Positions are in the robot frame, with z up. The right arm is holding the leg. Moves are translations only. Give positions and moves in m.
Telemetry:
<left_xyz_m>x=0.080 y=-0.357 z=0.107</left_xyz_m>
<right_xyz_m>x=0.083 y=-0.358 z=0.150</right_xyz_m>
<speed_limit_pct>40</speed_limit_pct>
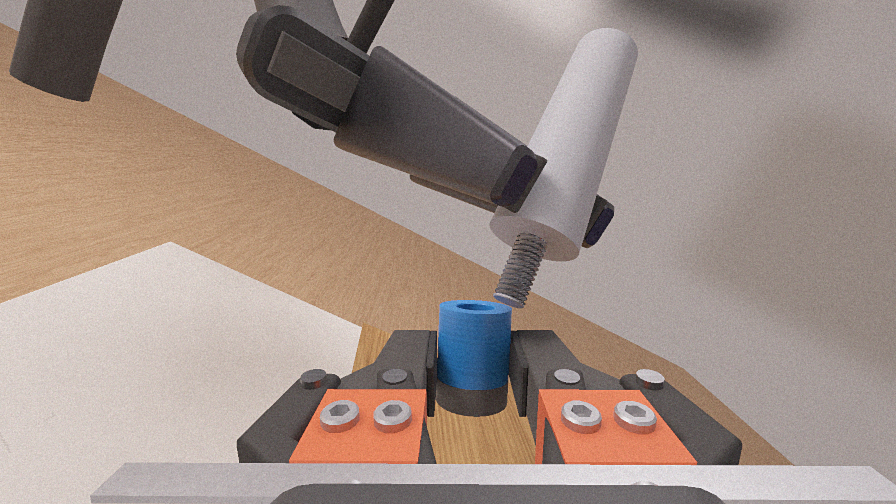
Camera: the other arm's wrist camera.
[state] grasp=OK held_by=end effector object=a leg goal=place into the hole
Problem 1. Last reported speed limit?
40%

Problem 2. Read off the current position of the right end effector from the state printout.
x=0.083 y=-0.358 z=0.150
